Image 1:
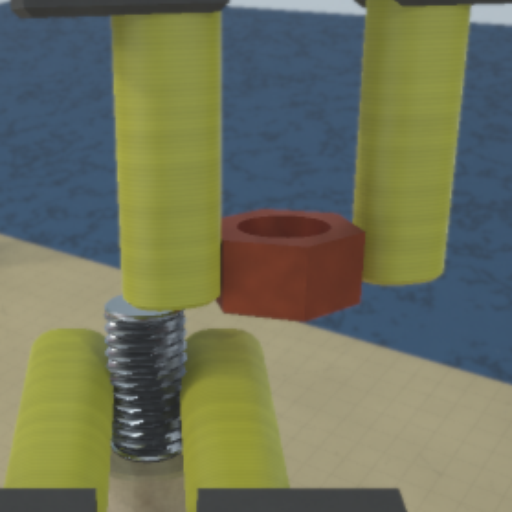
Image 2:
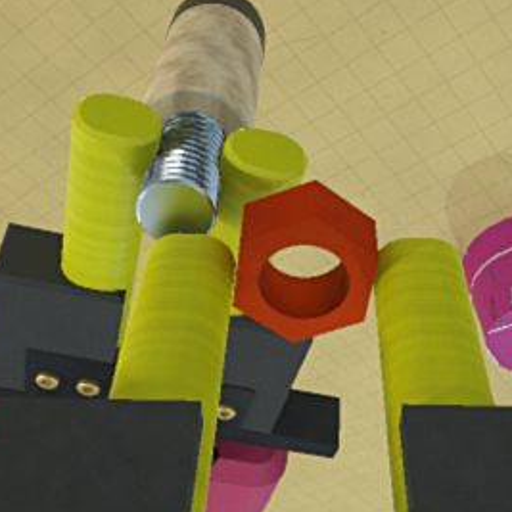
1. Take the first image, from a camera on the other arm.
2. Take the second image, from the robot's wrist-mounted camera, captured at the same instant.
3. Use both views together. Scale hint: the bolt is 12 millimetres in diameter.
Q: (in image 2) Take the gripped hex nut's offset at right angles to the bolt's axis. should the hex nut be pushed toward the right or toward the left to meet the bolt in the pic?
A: toward the left
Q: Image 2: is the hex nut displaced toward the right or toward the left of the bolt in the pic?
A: toward the right
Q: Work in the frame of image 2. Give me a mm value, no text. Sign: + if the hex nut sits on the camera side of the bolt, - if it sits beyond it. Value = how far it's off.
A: -1.7
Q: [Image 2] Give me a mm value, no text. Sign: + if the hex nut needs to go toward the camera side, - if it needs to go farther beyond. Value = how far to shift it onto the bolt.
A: 1.7
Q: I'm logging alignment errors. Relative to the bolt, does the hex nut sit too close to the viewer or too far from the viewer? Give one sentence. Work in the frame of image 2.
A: It sits too far from the viewer.
